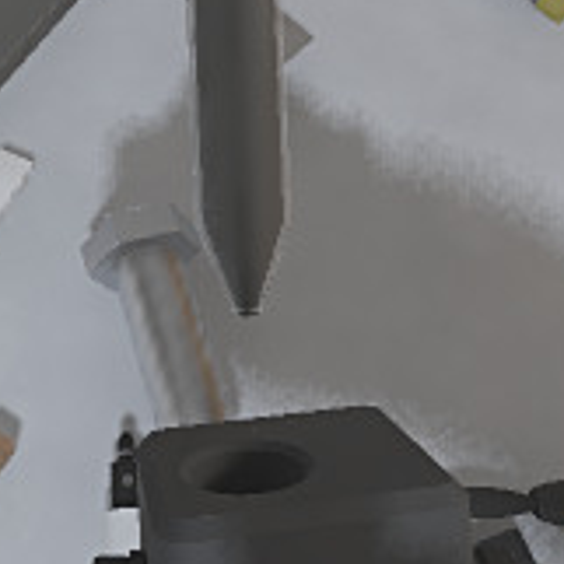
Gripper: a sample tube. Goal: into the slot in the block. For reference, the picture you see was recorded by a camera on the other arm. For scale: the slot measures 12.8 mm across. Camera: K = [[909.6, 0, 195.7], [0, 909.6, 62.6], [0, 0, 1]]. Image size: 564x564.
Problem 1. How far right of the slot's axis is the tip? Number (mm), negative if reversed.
1.1
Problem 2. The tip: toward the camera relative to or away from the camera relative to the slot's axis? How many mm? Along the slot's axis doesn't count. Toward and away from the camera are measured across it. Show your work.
Tip at (247, 313), slot at (247, 465)
Gap along the axis ≈ 12.6 mm
Pushed straight in, it lands at (253, 417)
Its miss has a component of 47.5 px away from the camera
Scale that way ≈ 3.25 px/mm
Offset = 47.5 / 3.25 = 14.6 mm
Final answer: away, 14.6 mm
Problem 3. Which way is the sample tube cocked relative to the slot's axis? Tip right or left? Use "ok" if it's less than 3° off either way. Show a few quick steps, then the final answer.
Tip at (247, 313)
30 mm back along its center line: (236, 70)
If it were straight, that would be at (231, 70)
The difference has a component of 5.4 px right
At about 8.02 px/mm, that's 5.4 / 8.02 = 0.7 mm
Its rear end leans asin(0.7 / 30) = 1° that way, so its tip points left
Final answer: ok
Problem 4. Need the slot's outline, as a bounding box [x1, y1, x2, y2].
[187, 442, 306, 491]
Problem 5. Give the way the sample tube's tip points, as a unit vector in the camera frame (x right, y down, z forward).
[0.04, 1.00, -0.04]
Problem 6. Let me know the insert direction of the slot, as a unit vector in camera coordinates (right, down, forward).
[0.06, 1.00, -0.04]
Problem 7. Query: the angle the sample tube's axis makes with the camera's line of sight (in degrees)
77°
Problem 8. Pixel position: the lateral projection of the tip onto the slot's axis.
(239, 345)
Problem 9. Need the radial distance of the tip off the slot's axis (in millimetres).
14.7 mm
